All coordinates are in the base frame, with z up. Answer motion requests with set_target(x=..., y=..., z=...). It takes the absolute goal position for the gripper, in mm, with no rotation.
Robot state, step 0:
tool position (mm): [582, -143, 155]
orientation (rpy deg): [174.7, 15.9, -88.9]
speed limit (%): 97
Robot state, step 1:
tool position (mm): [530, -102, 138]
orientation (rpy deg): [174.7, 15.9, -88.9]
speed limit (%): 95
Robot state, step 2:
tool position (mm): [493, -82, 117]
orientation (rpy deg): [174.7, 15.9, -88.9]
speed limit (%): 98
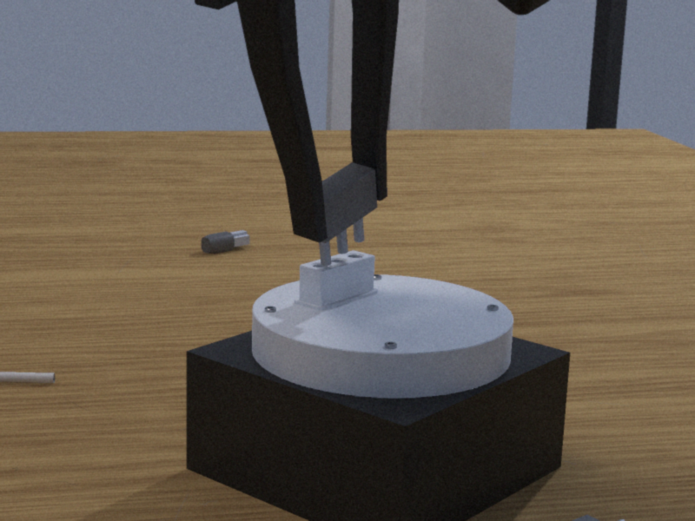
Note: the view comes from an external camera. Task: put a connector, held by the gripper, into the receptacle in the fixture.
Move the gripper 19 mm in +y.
set_target(x=493, y=-63, z=117)
